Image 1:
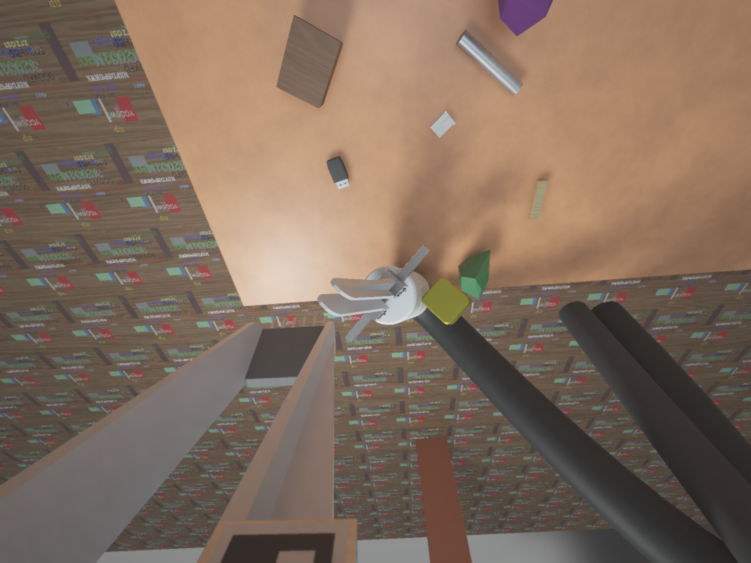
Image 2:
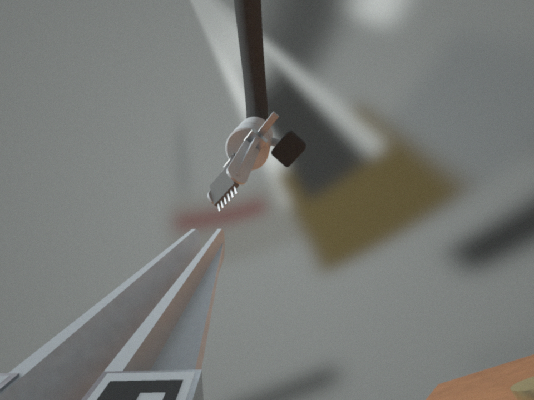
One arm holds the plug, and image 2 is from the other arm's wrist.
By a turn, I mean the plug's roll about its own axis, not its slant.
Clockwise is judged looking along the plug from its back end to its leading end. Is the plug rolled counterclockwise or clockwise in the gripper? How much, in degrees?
Counterclockwise, 3°
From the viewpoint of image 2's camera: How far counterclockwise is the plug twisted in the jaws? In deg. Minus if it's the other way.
-3
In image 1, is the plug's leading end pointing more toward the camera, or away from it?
Away
